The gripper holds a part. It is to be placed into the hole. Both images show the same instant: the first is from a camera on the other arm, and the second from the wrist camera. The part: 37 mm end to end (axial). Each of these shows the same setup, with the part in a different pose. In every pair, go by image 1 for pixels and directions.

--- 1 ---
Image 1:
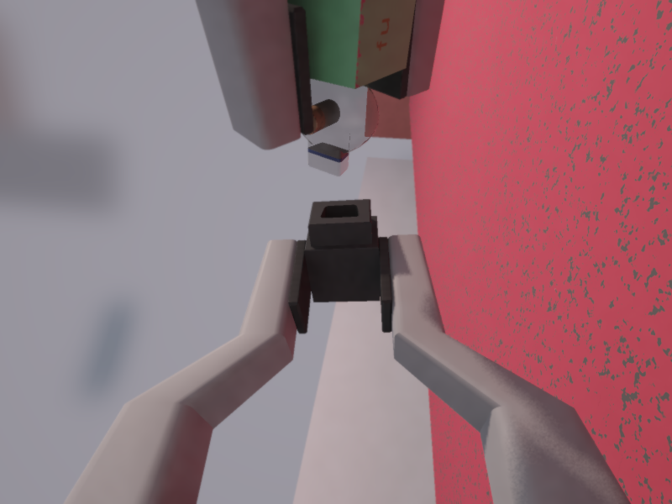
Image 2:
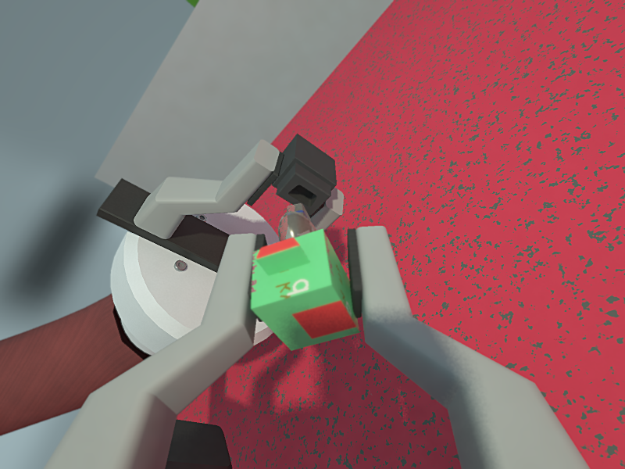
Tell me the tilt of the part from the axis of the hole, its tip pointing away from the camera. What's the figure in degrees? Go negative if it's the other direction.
1

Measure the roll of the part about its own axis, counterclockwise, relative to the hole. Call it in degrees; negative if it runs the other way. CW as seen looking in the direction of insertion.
-32

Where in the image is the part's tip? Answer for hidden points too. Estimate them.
[329, 167]

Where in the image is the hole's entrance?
[340, 211]

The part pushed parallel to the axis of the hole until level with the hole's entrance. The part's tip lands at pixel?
[333, 210]

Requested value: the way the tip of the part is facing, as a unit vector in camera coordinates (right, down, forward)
[-0.03, 0.78, 0.63]

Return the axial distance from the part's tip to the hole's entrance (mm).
11.3

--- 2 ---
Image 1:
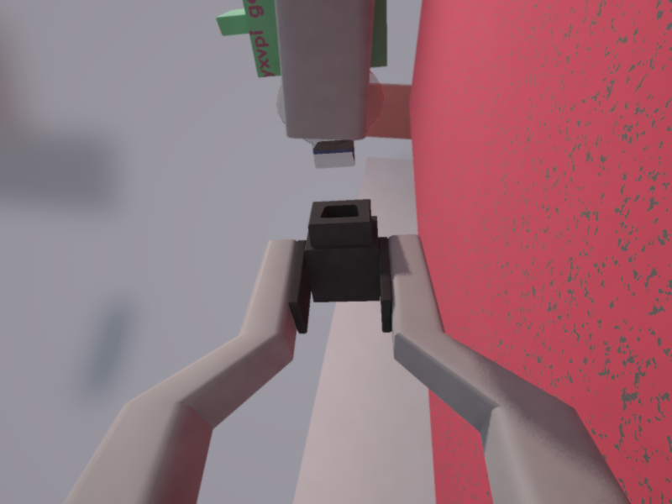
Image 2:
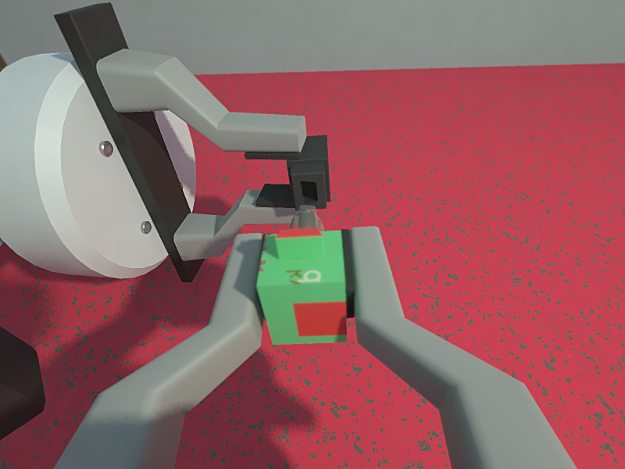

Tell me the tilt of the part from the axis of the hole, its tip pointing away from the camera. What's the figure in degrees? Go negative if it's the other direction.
0

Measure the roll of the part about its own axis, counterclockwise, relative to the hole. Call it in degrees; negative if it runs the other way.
0

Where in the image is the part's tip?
[335, 162]

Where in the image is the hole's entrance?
[340, 211]

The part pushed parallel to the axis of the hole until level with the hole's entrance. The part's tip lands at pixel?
[340, 211]

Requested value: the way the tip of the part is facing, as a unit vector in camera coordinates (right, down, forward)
[0.10, 0.79, 0.61]

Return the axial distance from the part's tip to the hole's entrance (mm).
12.5

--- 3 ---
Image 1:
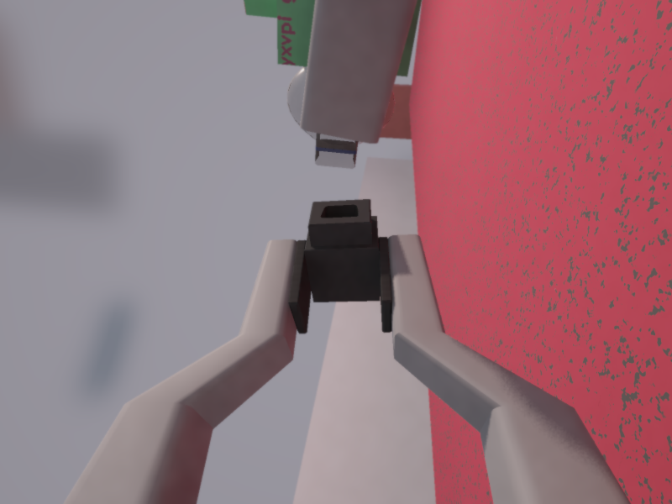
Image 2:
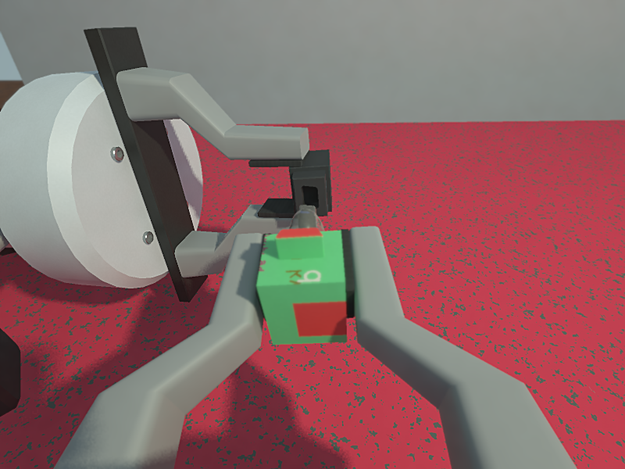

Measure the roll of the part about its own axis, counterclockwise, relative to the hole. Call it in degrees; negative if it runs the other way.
0

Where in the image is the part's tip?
[335, 162]

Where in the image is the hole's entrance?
[340, 211]

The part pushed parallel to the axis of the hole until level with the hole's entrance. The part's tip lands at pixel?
[340, 211]

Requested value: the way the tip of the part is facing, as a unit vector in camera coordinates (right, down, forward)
[-0.08, 0.79, 0.61]

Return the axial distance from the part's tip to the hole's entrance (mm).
12.6

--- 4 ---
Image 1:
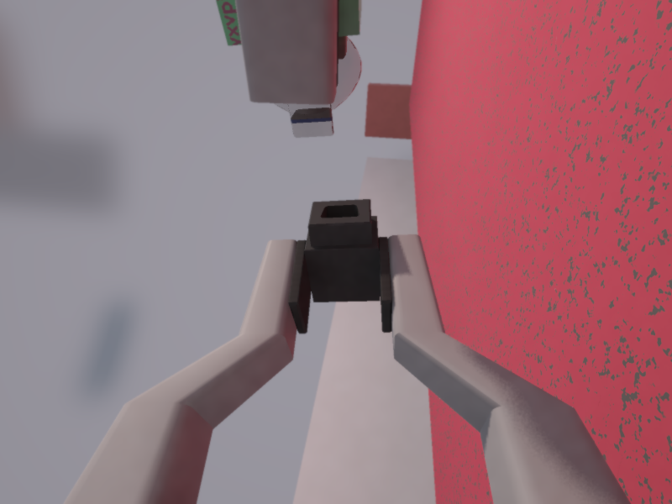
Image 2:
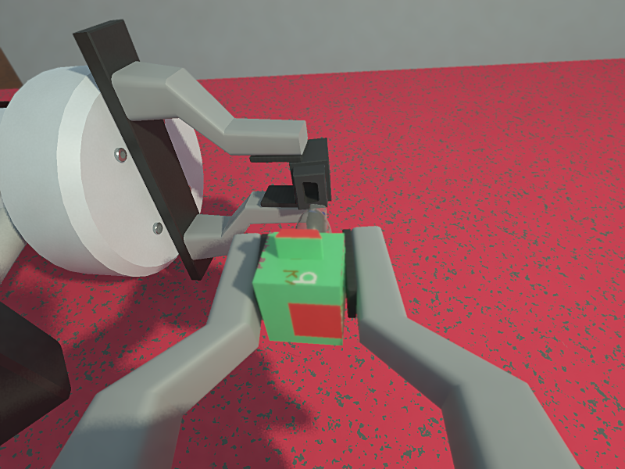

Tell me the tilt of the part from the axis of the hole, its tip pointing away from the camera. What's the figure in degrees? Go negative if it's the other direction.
7

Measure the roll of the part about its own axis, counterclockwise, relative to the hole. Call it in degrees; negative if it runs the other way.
-1

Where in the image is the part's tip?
[314, 131]

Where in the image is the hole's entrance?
[340, 211]

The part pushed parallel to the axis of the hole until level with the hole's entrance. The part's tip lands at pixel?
[324, 205]

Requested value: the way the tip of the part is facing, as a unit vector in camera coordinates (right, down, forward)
[0.10, 0.71, 0.70]

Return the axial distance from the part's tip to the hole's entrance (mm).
18.6

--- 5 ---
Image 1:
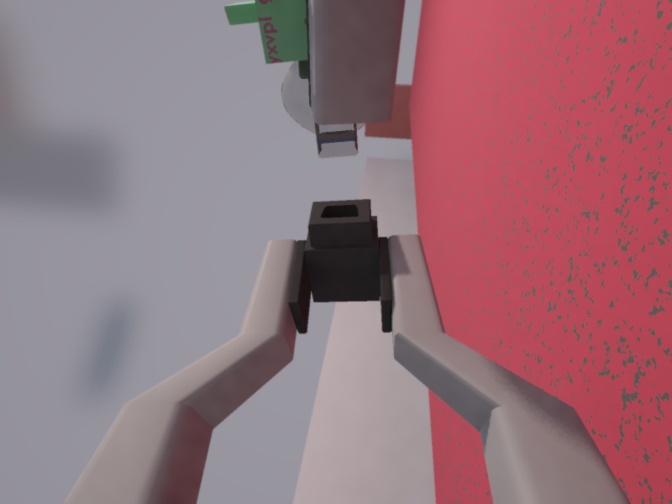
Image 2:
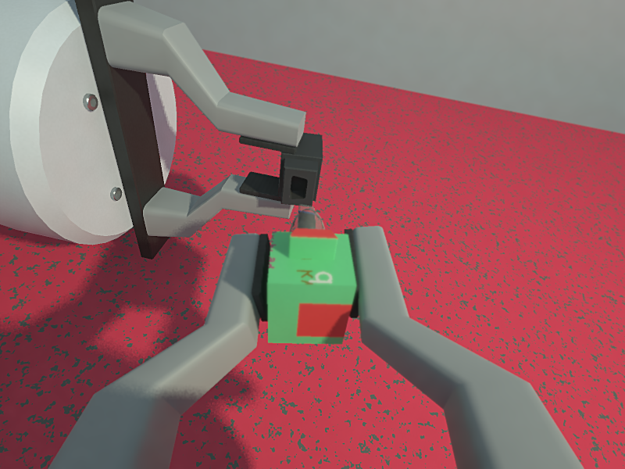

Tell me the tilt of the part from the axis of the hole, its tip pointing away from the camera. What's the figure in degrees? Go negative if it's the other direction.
-2

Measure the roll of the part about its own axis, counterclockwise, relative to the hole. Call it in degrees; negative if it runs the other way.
3

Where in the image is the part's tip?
[338, 152]

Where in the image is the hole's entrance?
[340, 211]

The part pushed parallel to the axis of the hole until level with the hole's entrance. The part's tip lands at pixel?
[343, 204]

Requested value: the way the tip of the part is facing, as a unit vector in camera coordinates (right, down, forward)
[0.09, 0.81, 0.58]

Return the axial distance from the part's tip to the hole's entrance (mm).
13.5

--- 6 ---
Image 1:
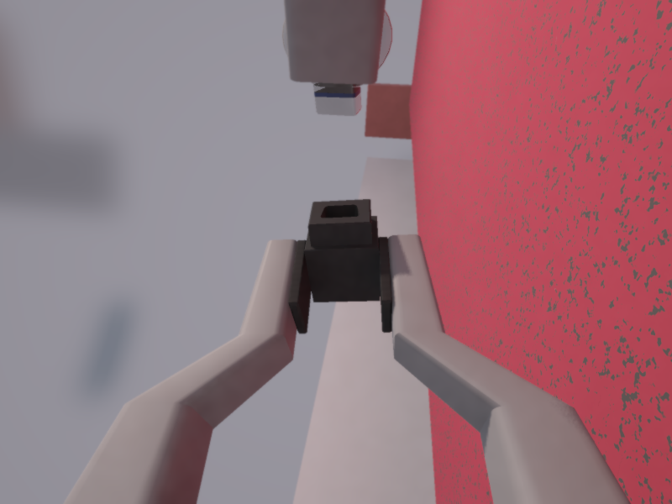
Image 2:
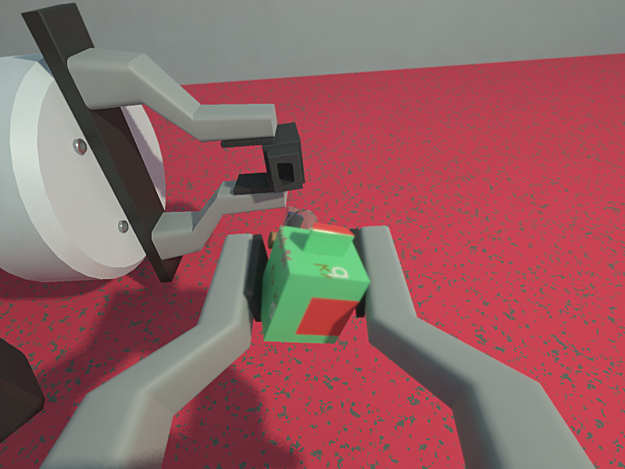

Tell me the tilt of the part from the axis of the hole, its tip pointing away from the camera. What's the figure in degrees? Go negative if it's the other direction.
-3

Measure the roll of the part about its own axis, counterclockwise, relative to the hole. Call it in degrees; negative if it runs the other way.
-24

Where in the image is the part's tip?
[340, 111]

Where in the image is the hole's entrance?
[340, 211]

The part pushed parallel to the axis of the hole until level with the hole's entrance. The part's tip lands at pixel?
[348, 213]

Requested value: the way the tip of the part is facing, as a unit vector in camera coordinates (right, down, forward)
[0.09, 0.81, 0.57]

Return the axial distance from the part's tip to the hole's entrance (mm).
23.8
